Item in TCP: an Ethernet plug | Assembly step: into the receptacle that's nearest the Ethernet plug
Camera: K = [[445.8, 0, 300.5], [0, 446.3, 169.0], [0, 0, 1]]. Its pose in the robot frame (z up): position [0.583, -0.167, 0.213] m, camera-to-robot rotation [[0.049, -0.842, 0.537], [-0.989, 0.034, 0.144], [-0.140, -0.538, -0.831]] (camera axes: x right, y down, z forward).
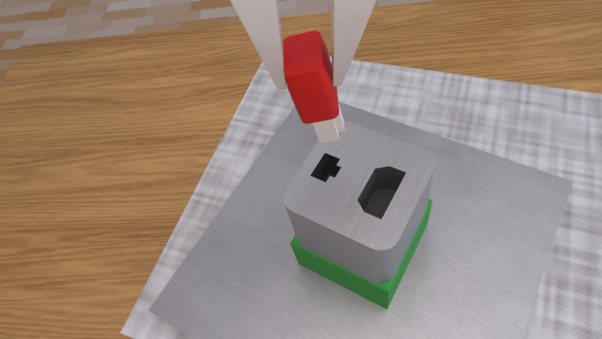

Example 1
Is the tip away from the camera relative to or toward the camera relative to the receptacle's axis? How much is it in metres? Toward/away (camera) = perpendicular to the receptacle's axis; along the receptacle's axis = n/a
0.000 m
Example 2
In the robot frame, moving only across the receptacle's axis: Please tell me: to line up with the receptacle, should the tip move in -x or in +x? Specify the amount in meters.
-x, 0.001 m
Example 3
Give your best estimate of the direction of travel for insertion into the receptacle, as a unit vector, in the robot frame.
[0.00, 0.00, -1.00]
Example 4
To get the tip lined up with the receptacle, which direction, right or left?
Left
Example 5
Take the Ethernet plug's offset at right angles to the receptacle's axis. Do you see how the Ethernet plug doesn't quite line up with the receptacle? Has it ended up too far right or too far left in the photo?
It's ended up too far right.
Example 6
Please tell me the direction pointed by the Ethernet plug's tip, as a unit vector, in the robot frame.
[0.03, -0.11, -0.99]
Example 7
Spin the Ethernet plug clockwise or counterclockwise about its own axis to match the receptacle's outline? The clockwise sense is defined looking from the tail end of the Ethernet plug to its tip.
Clockwise
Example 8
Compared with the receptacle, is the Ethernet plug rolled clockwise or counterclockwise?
Counterclockwise
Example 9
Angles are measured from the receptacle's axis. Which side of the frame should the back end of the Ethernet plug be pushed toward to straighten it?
Right
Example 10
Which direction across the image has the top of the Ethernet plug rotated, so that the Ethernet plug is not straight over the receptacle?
Left
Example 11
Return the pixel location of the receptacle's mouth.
(325, 167)
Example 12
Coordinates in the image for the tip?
(328, 128)
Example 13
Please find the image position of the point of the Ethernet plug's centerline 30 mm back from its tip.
(307, 68)
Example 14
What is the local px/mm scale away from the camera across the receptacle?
2.1
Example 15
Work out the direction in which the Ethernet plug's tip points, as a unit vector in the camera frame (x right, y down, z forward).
[0.25, 0.50, 0.83]
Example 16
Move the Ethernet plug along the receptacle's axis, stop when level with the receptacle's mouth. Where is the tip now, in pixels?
(333, 165)
